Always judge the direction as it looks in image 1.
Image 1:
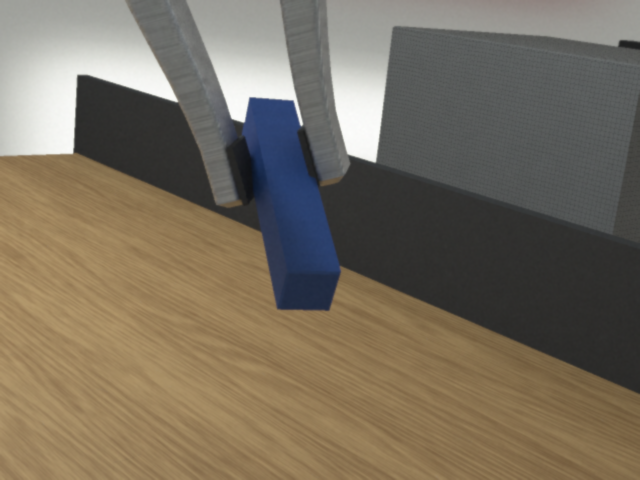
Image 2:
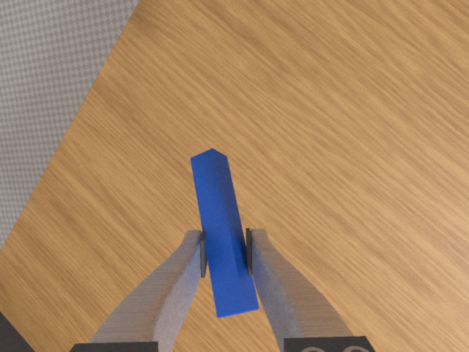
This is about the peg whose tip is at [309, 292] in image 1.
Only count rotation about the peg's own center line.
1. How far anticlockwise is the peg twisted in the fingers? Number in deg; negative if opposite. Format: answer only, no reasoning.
-29

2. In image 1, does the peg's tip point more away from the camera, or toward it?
toward

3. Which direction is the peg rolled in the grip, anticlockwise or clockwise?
clockwise
